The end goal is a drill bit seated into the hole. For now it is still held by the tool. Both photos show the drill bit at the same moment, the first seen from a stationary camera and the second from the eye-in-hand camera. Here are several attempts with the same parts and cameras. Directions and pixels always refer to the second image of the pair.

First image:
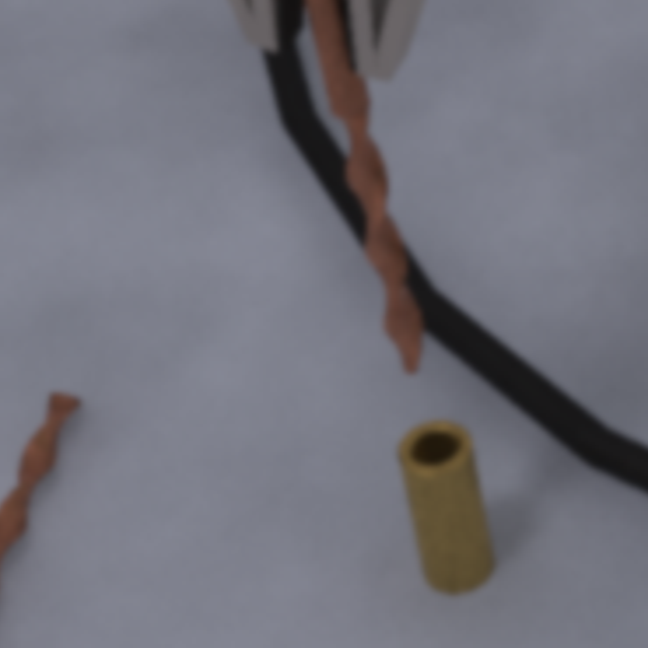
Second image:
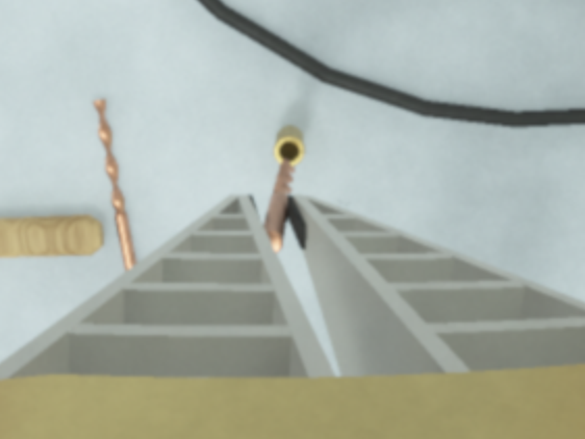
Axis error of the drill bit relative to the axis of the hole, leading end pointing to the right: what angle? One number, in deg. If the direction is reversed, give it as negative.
2
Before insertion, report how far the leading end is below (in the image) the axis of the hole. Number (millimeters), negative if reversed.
1.3
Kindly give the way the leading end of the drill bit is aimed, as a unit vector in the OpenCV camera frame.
[0.18, -0.23, 0.96]

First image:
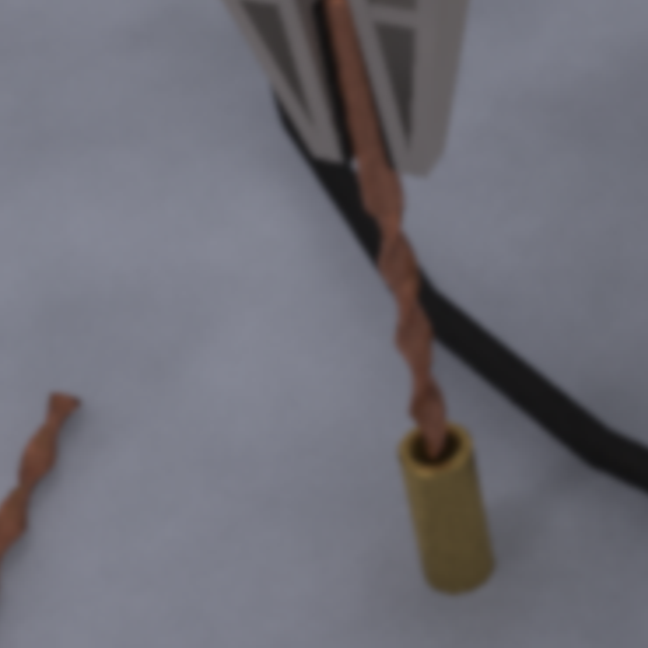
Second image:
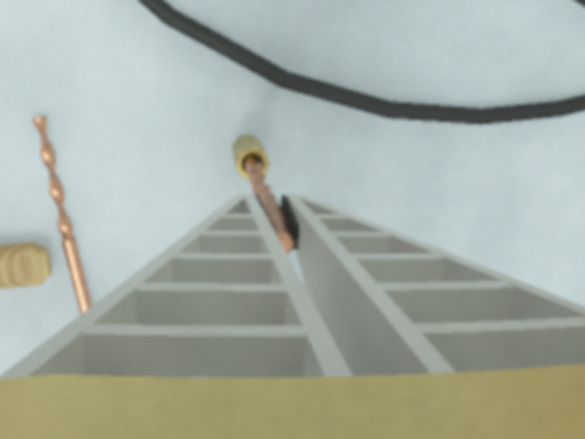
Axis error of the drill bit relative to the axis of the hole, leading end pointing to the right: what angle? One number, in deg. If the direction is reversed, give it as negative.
0
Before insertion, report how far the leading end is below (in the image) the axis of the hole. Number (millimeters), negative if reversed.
0.0
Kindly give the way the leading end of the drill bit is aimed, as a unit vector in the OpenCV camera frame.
[0.01, -0.24, 0.97]

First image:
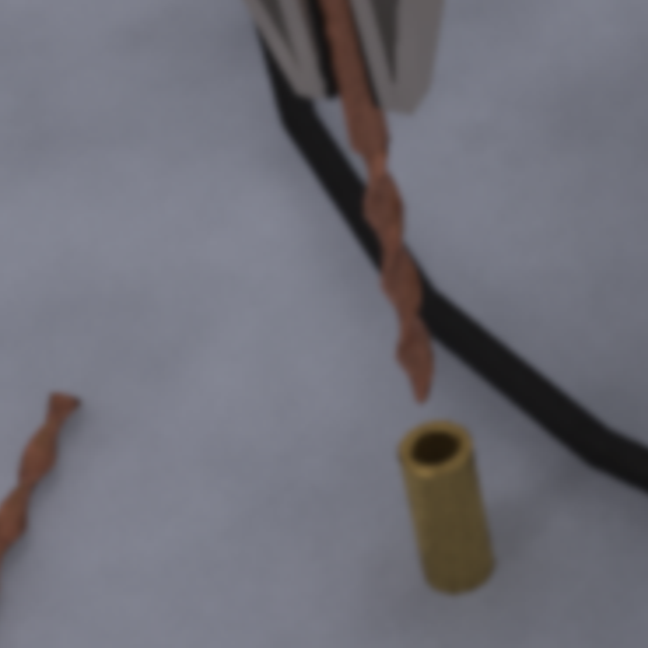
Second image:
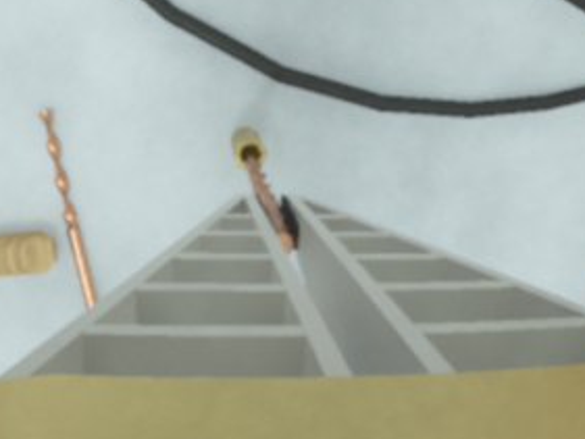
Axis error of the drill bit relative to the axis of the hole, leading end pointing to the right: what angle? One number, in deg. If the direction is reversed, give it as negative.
0
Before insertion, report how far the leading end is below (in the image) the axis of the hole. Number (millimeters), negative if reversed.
0.4
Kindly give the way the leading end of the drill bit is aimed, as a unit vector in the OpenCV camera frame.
[0.02, -0.25, 0.97]
